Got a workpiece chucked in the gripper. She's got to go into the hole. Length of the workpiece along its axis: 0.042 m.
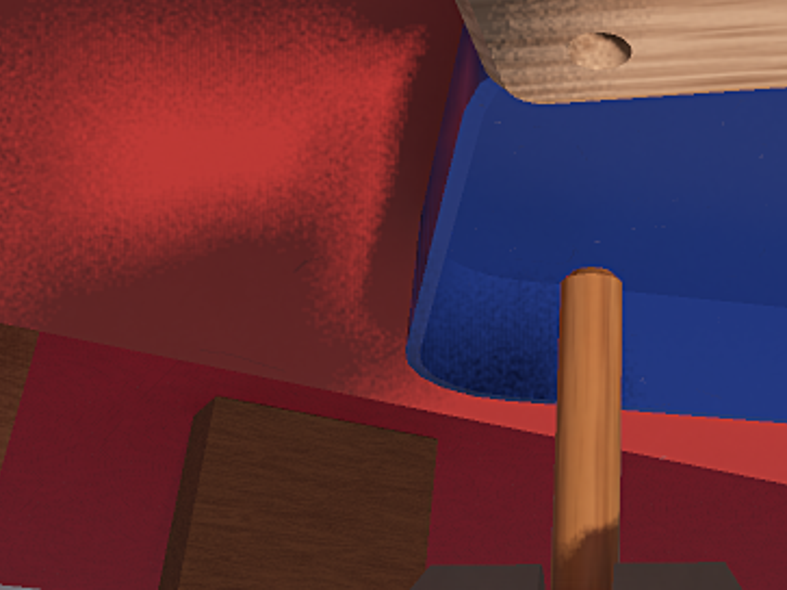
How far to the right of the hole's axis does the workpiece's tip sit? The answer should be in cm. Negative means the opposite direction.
0.00
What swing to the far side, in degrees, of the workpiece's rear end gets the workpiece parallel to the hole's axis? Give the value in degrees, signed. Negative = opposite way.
-6
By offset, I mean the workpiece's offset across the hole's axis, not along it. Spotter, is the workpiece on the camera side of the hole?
No
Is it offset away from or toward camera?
Away
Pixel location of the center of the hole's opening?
[599, 51]
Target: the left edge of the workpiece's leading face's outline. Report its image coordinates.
[571, 273]
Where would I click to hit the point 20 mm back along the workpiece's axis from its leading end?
[585, 552]
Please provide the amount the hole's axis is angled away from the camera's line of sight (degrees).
55°
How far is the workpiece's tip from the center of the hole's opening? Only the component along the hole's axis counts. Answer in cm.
1.85 cm
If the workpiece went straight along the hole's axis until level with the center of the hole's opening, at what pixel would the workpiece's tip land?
[598, 72]
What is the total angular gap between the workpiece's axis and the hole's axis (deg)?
6°
